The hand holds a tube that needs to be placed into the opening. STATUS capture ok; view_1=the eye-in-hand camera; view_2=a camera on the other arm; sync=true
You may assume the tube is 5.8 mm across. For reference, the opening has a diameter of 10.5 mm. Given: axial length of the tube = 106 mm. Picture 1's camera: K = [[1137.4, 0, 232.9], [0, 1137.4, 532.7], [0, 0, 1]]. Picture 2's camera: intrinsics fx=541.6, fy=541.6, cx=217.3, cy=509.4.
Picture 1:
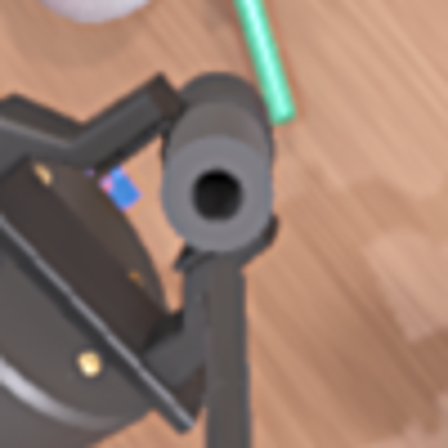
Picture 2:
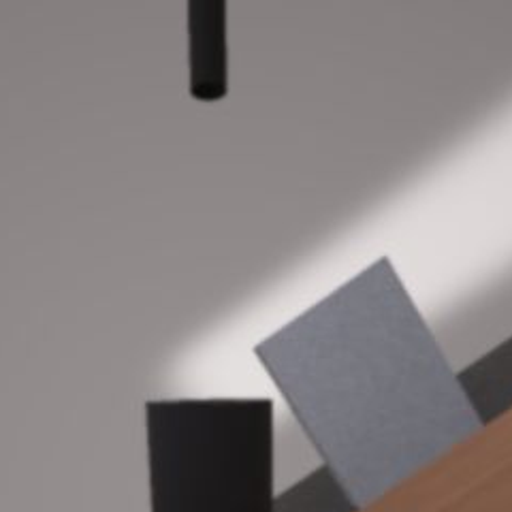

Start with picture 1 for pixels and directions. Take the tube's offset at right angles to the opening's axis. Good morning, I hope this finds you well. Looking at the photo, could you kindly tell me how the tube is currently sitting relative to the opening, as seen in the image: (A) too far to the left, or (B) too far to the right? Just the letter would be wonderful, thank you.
B
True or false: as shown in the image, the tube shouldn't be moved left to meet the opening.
False
